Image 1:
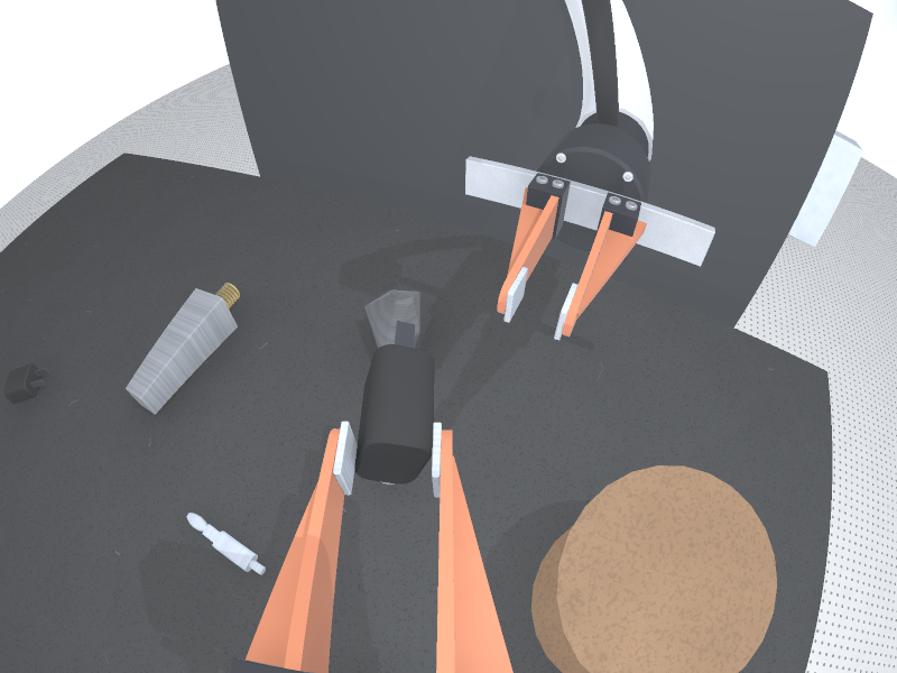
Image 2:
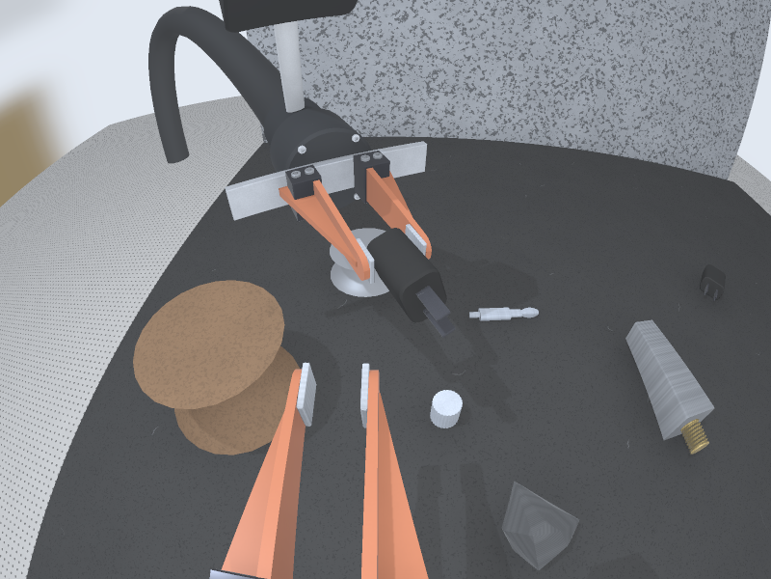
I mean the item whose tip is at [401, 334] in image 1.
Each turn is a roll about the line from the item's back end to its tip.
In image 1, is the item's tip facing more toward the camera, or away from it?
away
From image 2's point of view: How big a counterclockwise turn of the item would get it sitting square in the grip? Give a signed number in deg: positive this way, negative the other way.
-19.3
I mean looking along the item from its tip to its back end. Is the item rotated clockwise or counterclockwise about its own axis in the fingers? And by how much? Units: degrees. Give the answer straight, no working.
counterclockwise, 19.3°
